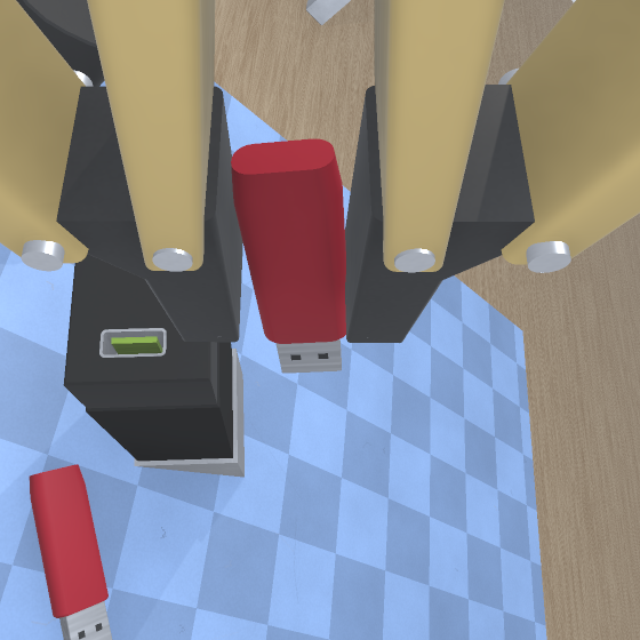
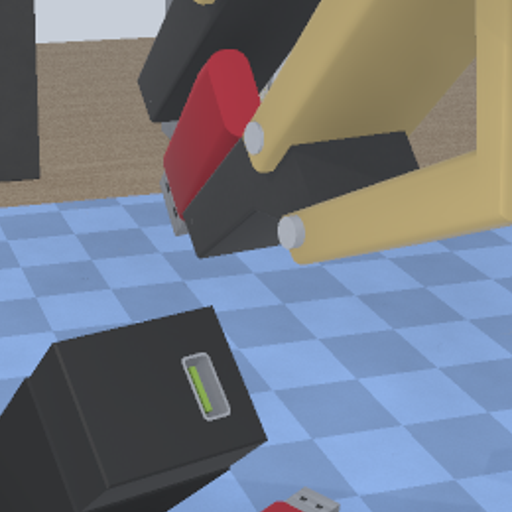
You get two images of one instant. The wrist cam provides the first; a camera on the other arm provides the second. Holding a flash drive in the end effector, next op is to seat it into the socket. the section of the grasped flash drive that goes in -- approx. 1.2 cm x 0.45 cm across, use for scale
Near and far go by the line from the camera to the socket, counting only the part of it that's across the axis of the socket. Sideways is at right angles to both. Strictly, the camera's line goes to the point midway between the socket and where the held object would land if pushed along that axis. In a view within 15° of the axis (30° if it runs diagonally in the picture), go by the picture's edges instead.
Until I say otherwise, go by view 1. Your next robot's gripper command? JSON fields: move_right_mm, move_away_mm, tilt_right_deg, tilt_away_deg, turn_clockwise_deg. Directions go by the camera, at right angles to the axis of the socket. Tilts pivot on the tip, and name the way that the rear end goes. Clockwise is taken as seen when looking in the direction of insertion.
{"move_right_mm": -35.1, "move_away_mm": 13.8, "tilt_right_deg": 4, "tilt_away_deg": -17, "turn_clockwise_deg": -3}
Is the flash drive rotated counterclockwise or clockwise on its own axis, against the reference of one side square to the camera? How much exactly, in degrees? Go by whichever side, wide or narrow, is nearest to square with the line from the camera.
clockwise, 7°
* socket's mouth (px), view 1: [133, 342]
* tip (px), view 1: [311, 363]
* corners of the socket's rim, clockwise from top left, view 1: [103, 332], [163, 330], [162, 353], [102, 355]
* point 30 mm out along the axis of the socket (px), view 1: [98, 279]
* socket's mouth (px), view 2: [206, 386]
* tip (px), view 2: [177, 207]
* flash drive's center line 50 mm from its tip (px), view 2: [234, 97]
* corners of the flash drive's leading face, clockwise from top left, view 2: [158, 182], [179, 177], [195, 232], [174, 237]
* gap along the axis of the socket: 0.4 cm
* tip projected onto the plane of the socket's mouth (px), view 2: [170, 217]
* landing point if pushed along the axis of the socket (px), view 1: [310, 369]
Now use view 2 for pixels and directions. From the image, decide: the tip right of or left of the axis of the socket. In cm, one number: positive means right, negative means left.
-2.8
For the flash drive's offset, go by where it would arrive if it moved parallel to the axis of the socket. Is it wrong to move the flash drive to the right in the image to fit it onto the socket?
No
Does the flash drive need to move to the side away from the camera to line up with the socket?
No
